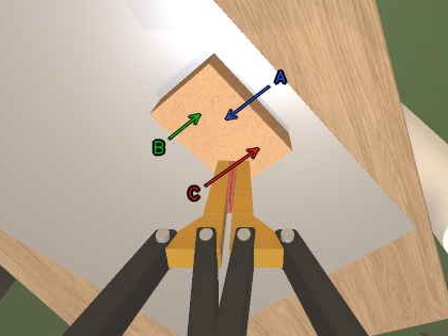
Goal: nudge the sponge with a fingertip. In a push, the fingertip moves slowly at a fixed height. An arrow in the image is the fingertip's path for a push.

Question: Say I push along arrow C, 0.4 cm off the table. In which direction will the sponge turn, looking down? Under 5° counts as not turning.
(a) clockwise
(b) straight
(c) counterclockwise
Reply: c

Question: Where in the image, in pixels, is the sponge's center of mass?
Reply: (224, 124)

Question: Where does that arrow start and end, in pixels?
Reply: From (205, 185) to (257, 149)
